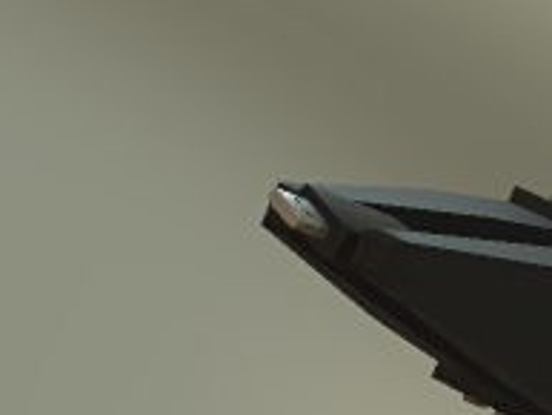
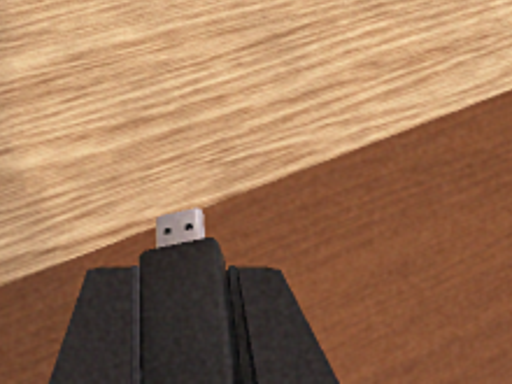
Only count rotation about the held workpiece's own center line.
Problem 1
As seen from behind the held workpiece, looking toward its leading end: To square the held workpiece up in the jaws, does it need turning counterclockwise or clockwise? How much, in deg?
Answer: Clockwise, 18°

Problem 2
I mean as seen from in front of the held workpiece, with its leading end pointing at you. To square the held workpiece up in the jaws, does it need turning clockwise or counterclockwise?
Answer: Counterclockwise

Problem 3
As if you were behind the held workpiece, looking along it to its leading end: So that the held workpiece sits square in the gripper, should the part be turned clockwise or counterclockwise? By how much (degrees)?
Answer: Clockwise, 18°
